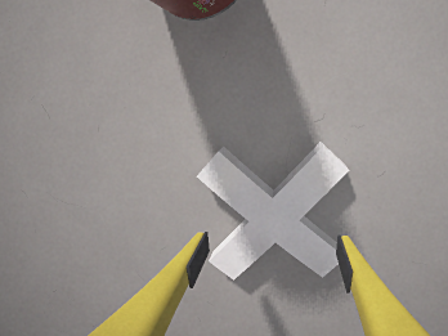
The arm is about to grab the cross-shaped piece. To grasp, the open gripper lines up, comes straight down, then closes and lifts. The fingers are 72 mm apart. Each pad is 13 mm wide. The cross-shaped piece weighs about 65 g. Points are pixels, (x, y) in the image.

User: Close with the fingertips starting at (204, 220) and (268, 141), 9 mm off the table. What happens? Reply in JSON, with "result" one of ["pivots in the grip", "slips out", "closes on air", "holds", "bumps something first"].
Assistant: {"result": "holds"}
